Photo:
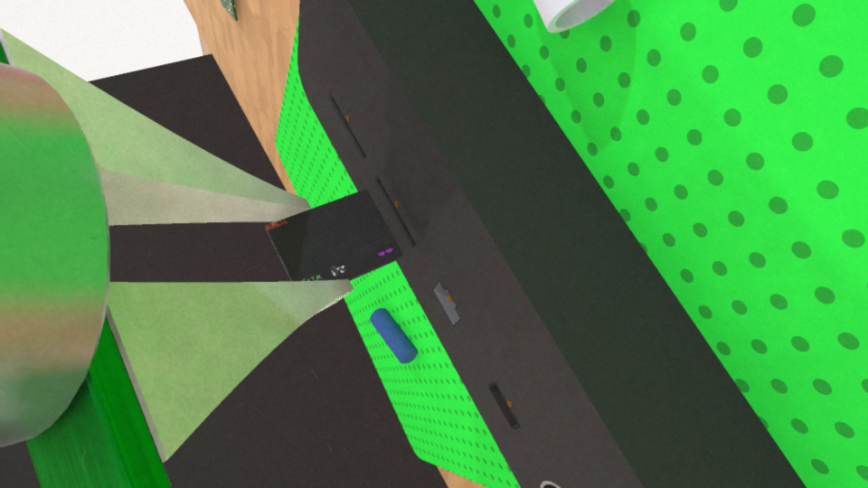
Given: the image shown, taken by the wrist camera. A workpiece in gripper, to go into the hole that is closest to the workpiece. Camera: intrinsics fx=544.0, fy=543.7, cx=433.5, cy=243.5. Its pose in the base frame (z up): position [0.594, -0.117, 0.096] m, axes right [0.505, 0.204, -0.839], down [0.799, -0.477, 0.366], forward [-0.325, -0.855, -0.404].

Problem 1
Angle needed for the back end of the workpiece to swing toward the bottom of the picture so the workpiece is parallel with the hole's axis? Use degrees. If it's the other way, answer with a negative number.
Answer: 0

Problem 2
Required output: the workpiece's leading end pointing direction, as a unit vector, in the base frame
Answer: [0.00, 0.00, -1.00]

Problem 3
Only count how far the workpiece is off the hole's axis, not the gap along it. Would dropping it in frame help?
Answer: No

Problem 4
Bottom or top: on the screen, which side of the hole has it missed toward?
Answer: bottom

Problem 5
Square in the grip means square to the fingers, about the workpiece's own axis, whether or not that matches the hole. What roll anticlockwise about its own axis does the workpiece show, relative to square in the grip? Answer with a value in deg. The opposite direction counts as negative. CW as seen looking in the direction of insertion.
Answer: 0

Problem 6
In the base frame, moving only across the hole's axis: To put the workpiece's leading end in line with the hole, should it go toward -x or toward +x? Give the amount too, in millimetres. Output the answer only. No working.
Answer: -x, 3.4 mm

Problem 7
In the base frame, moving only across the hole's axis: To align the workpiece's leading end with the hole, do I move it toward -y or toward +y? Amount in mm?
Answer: -y, 2.1 mm

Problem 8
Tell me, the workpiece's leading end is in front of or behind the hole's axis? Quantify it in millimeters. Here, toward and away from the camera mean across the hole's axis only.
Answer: In front, 3.3 mm
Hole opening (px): [394, 211]
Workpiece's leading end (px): [384, 222]
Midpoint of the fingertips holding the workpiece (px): [324, 249]
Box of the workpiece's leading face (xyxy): [365, 188, 403, 257]
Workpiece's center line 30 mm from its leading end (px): [289, 260]
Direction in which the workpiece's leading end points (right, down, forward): [0.84, -0.37, 0.40]

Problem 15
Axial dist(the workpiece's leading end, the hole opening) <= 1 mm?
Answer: No
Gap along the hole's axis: 5.7 mm
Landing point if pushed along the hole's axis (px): [400, 216]
